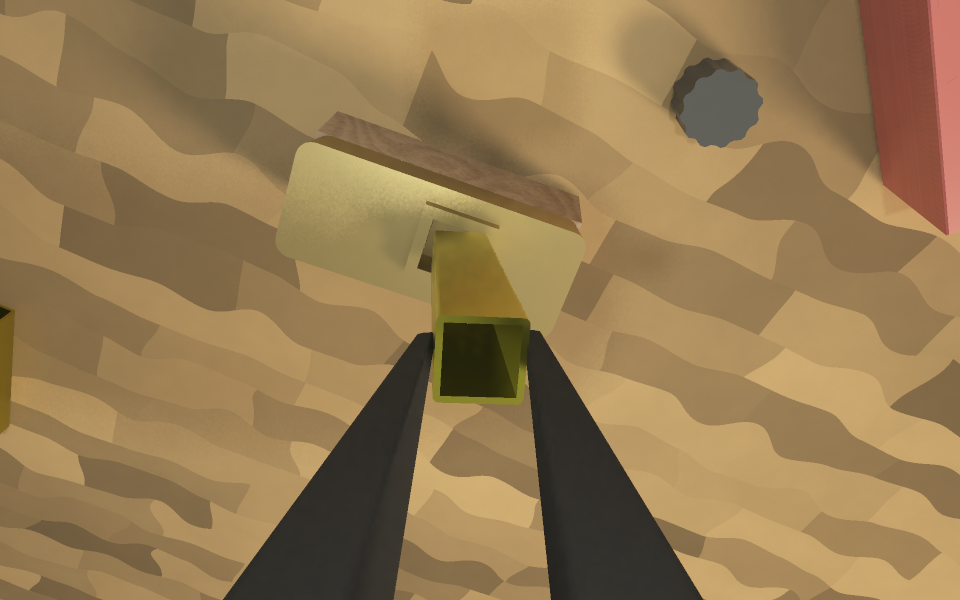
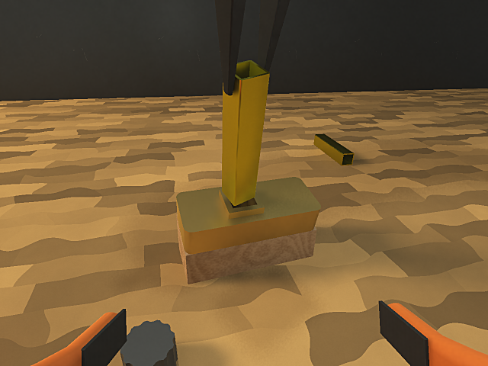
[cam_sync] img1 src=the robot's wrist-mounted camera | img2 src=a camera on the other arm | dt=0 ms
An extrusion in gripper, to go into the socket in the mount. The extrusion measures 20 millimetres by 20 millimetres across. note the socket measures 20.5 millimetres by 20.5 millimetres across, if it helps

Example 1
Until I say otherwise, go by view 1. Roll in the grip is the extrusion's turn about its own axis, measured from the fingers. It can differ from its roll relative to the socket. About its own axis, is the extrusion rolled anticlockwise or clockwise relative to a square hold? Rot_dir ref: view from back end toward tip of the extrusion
clockwise
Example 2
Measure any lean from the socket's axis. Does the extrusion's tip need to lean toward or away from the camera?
It needs to lean toward the camera.
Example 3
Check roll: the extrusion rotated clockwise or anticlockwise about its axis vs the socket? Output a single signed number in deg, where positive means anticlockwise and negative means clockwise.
+15
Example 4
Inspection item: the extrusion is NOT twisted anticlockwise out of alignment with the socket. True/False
False
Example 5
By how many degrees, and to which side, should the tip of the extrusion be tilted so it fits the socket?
5° to the right
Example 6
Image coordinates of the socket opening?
(450, 252)
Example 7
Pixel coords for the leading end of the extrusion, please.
(458, 258)
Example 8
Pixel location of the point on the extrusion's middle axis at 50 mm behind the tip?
(466, 295)
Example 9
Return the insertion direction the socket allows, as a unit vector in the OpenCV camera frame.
[0.02, -0.34, 0.94]
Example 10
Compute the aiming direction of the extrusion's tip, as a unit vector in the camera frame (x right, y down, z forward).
[-0.08, -0.27, 0.96]
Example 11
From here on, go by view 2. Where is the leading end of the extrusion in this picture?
(238, 193)
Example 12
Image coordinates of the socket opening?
(241, 198)
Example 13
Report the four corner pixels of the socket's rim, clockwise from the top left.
(225, 191), (249, 188), (257, 204), (233, 208)
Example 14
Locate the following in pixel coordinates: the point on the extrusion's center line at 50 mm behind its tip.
(241, 142)
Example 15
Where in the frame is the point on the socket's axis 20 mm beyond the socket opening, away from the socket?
(243, 178)
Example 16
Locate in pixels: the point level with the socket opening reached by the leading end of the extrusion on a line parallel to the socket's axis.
(237, 199)
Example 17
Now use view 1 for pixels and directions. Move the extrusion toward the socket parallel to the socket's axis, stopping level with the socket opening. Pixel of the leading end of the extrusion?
(459, 253)
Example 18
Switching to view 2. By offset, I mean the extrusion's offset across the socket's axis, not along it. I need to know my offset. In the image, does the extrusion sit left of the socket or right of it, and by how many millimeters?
Left of it, 2.9 mm
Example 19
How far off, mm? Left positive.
2.9 mm
